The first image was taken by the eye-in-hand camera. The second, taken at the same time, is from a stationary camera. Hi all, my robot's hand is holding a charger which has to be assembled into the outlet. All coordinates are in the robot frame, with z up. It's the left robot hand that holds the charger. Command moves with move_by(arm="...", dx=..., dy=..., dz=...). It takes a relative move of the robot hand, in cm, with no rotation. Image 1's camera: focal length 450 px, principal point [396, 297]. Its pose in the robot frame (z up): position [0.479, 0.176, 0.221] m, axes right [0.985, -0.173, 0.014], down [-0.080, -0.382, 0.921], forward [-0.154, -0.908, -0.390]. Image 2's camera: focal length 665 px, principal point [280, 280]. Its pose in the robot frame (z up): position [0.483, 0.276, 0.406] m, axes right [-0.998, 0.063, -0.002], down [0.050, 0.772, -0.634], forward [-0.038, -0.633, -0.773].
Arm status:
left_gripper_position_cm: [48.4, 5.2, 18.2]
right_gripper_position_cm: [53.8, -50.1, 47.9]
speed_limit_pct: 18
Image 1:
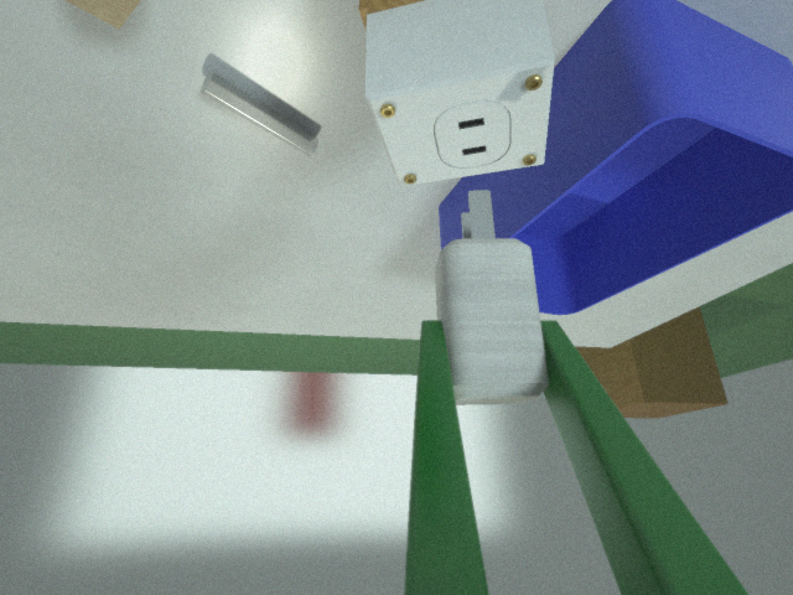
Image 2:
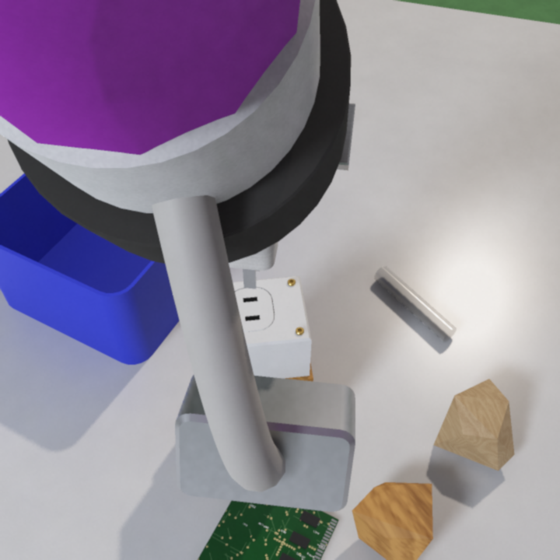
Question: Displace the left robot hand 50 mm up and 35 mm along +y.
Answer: move_by(arm="left", dx=0.0, dy=3.5, dz=5.0)
